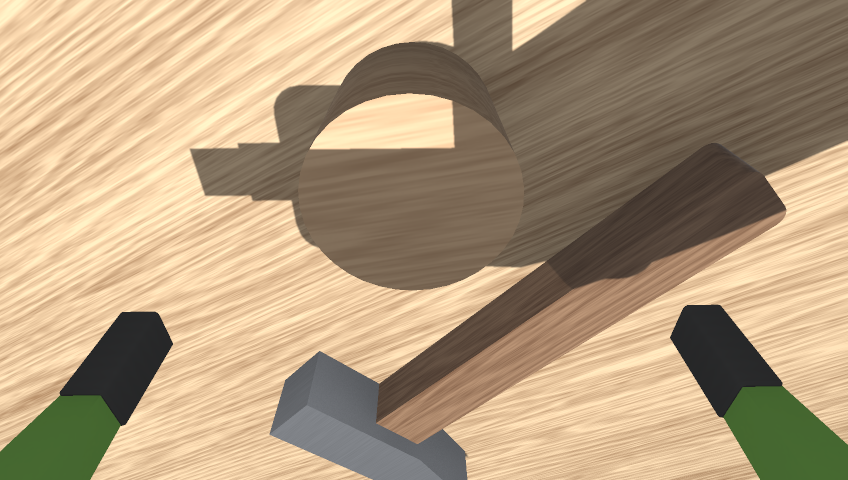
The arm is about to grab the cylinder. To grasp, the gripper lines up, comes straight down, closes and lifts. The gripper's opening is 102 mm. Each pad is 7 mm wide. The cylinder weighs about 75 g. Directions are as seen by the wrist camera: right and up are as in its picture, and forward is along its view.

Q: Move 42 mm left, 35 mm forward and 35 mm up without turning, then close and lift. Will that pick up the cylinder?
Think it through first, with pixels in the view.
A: Open fingertips: (89, 177) and (455, 174)
Their height above the table: 35 mm
Way in: a finger hits the cylinder at (489, 190).
Answer: No.
